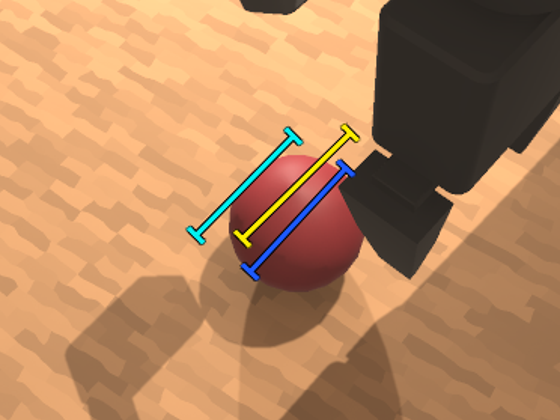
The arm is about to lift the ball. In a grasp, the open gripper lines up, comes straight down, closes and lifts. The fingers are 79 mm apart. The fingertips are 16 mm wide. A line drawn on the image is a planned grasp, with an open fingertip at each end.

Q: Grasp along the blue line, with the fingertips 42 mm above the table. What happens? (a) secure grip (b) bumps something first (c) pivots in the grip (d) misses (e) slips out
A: a
